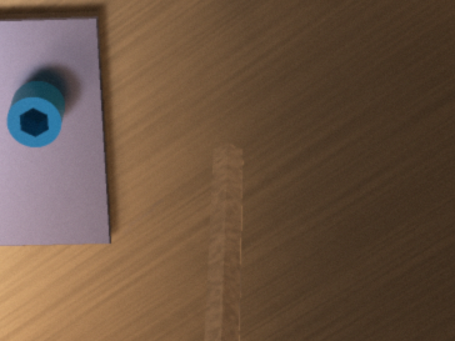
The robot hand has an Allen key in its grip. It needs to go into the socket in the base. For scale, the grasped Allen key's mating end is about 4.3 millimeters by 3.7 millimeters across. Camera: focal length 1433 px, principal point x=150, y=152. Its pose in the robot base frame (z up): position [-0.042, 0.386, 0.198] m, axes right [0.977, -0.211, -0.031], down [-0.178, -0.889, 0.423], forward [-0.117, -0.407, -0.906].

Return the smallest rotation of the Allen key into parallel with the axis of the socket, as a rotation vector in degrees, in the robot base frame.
[-10, 4, 0]
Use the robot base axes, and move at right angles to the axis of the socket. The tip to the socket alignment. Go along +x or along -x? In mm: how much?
28.0 mm -x
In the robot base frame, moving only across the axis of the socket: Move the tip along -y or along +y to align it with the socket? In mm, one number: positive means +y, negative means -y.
0.5
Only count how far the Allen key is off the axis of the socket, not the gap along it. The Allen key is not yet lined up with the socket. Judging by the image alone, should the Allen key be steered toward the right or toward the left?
Toward the left
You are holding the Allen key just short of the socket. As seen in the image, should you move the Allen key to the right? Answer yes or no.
No
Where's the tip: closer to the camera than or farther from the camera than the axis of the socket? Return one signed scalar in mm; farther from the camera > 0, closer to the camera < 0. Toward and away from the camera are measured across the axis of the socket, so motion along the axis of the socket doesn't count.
-8.4
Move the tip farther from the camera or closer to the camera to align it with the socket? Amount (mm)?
8.4 mm farther
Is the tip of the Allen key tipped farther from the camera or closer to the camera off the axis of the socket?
closer
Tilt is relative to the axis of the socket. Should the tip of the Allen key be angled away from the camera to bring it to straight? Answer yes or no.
yes
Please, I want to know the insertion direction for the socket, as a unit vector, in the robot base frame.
[0.00, 0.00, -1.00]
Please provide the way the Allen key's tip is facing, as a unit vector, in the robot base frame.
[0.07, 0.17, -0.98]
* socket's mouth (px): x=34, y=122
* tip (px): x=228, y=155
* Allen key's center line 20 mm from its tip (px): x=224, y=254
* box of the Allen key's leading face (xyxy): [213, 142, 242, 167]
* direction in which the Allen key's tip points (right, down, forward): [0.06, -0.58, 0.81]
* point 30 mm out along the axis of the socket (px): x=9, y=219
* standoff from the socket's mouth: 21.7 mm
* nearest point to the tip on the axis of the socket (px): x=16, y=189
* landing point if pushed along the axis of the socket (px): x=225, y=90
